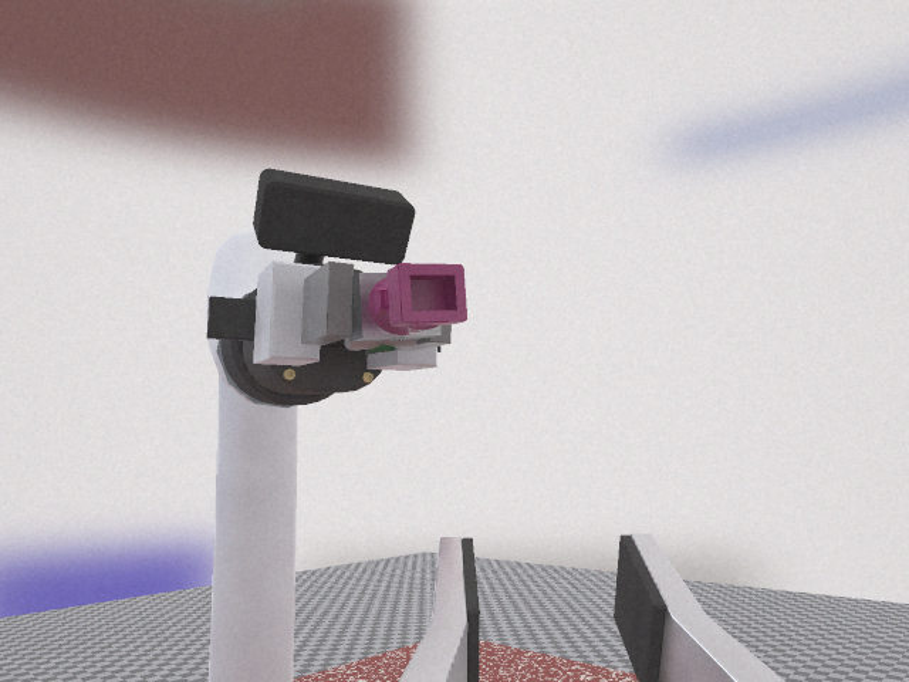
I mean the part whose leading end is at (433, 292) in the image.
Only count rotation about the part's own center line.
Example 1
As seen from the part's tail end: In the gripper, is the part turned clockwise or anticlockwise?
clockwise

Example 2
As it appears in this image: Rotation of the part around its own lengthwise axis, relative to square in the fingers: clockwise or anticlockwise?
anticlockwise

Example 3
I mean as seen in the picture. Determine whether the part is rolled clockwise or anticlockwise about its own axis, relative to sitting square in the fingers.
anticlockwise

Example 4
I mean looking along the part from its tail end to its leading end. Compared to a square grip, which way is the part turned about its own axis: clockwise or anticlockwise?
clockwise
